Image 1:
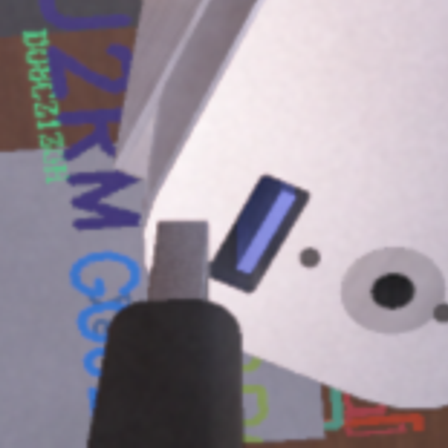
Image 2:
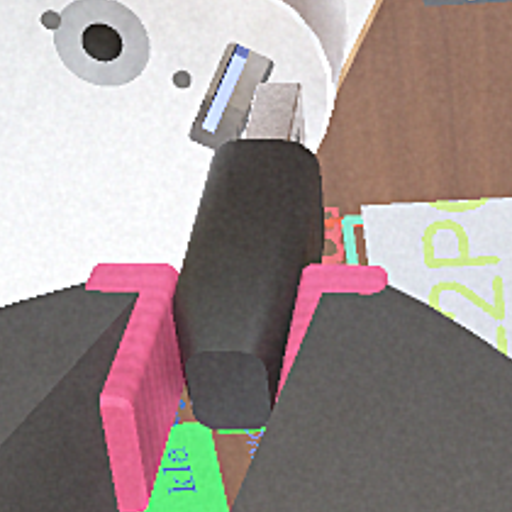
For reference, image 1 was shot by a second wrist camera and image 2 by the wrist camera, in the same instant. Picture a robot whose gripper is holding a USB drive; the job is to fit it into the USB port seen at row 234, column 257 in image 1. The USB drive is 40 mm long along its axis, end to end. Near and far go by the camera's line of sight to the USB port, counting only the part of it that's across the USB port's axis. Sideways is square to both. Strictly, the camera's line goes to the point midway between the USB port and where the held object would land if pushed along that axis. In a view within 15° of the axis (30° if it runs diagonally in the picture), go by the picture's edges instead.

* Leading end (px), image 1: (184, 279)
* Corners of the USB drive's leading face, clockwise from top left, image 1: (156, 218), (208, 217), (211, 340), (160, 341)
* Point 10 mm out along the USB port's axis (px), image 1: (258, 313)
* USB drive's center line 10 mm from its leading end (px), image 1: (177, 357)
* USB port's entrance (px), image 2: (230, 100)
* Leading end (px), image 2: (283, 132)
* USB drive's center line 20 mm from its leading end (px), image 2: (259, 246)
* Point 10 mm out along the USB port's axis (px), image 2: (215, 142)
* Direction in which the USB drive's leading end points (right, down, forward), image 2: [-0.01, -0.65, 0.76]
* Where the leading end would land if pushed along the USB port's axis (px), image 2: (291, 106)
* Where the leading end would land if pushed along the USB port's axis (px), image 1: (187, 230)

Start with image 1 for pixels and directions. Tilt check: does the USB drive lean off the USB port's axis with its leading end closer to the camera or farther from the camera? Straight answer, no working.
Farther

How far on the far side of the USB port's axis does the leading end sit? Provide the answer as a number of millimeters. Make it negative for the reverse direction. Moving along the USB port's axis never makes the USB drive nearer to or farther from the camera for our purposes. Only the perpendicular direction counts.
-0.3

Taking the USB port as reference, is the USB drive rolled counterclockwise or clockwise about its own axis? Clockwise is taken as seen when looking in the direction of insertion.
Counterclockwise

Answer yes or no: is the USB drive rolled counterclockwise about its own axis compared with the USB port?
Yes

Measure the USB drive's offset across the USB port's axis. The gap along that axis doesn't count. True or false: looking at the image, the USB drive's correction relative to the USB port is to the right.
True

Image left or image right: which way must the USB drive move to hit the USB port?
Image right

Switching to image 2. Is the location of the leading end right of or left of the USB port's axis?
Right

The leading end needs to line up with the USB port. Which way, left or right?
Left
